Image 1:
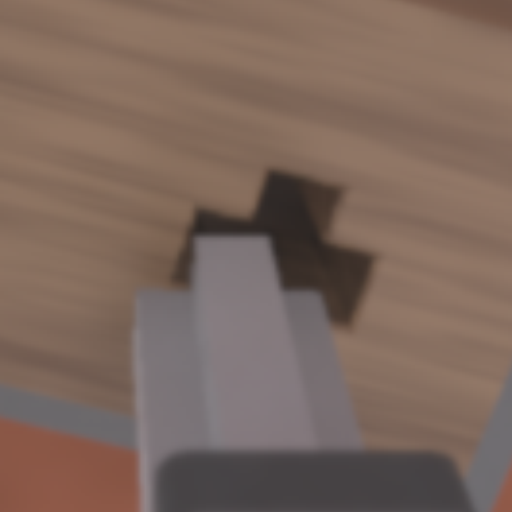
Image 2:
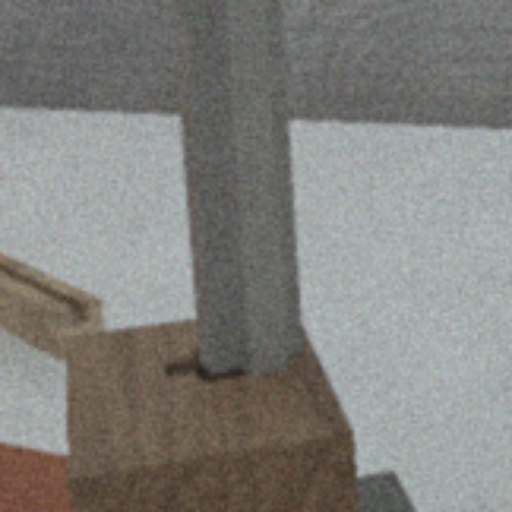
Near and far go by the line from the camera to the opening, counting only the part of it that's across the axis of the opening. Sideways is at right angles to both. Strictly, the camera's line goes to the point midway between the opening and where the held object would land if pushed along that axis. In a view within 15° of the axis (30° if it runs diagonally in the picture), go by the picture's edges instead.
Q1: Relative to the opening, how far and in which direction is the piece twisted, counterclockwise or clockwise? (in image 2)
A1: It's twisted 15° counterclockwise.

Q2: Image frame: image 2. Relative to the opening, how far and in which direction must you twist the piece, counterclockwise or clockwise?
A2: Twist it 15° clockwise.

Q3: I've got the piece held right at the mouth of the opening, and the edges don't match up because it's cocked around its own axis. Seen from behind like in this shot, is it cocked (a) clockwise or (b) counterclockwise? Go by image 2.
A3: b

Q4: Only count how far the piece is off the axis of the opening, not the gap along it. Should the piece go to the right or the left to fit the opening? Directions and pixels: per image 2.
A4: It should go to the left.

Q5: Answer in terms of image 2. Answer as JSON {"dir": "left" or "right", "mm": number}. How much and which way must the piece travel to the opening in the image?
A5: {"dir": "left", "mm": 4.9}

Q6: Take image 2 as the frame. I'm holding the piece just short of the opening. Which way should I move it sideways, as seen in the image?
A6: Left.

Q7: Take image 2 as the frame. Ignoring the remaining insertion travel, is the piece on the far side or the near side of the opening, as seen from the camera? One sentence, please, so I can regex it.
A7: It is on the near side.

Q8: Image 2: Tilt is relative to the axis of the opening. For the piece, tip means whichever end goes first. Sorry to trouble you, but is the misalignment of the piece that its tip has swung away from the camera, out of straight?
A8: Yes
